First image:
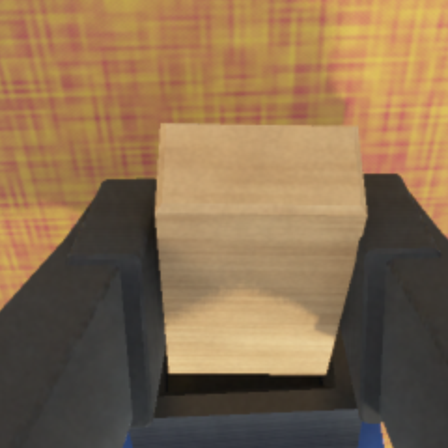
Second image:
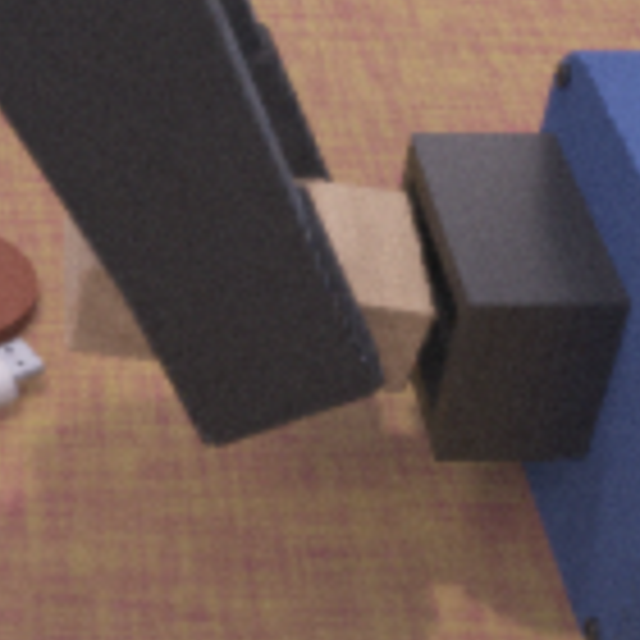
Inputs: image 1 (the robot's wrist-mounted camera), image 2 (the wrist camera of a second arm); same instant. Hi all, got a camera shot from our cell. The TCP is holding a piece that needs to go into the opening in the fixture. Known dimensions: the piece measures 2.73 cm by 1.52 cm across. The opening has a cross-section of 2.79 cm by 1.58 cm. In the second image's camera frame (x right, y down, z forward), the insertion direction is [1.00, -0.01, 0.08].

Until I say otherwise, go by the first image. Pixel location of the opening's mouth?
(242, 345)
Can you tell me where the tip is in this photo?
(247, 337)
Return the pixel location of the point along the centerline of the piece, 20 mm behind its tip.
(251, 279)
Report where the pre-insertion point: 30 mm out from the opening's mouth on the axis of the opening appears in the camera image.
(237, 234)
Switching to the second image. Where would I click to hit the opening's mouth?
(422, 293)
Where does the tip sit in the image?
(408, 292)
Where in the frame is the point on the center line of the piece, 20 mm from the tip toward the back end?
(274, 274)
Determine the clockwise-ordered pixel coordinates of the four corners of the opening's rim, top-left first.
(412, 192), (452, 312), (433, 399), (396, 277)
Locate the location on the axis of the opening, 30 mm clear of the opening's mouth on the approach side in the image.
(215, 295)
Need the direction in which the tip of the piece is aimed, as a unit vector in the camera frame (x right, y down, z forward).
[0.98, 0.13, 0.13]
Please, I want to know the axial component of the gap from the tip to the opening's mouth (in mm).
1.7
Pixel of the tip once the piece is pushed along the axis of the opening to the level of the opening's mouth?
(420, 292)
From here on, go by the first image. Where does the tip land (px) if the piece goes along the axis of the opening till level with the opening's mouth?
(247, 342)
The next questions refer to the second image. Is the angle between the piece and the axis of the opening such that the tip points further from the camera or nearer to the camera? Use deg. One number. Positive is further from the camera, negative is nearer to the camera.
3
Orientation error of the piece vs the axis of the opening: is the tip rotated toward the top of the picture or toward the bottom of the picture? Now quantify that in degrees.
8° down
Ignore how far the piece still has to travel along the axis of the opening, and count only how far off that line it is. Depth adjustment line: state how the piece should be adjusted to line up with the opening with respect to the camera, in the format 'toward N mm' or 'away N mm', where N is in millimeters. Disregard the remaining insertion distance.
toward 1.1 mm
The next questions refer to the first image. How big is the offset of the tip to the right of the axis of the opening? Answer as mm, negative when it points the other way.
1.0
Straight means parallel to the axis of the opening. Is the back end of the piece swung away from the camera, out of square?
No
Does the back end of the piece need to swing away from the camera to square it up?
Yes
